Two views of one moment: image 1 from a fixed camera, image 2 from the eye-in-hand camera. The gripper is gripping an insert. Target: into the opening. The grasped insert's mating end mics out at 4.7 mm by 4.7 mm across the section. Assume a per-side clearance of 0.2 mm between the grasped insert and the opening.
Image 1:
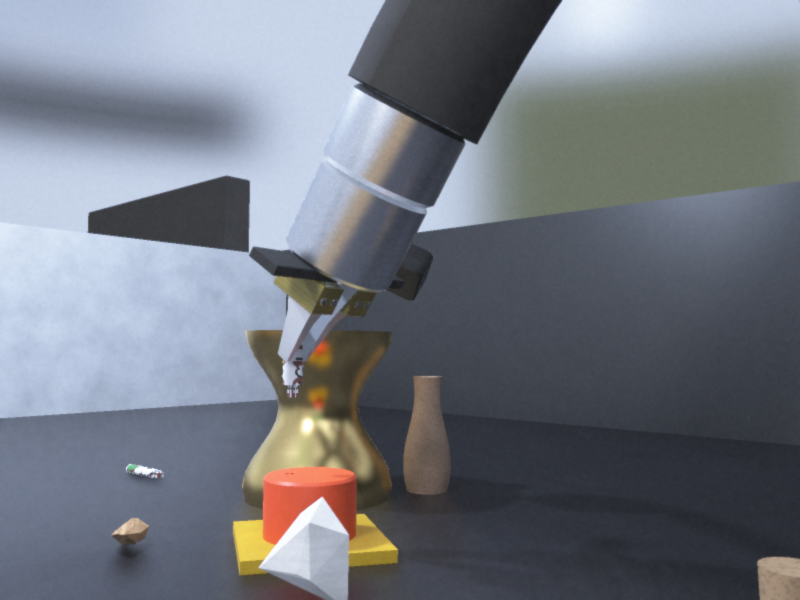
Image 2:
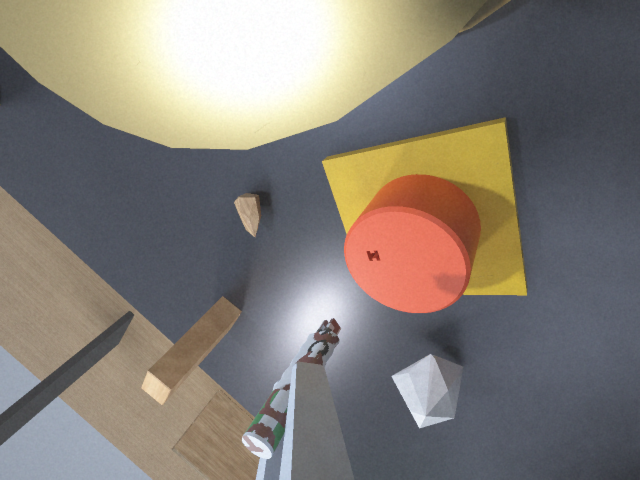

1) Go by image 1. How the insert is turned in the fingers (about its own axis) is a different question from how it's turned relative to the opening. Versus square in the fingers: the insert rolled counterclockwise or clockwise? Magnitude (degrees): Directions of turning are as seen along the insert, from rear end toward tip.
24° clockwise
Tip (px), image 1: [292, 397]
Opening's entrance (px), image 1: [289, 473]
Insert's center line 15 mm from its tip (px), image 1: [292, 371]
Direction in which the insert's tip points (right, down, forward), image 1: [0.00, 1.00, -0.07]
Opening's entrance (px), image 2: [373, 255]
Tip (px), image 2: [332, 324]
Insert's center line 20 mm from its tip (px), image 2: [305, 368]
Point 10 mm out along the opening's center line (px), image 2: [365, 269]
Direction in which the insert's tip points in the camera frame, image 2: [0.44, -0.50, 0.74]
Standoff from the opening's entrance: 43.8 mm
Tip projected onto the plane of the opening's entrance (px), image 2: [375, 254]
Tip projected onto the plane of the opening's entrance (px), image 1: [291, 473]
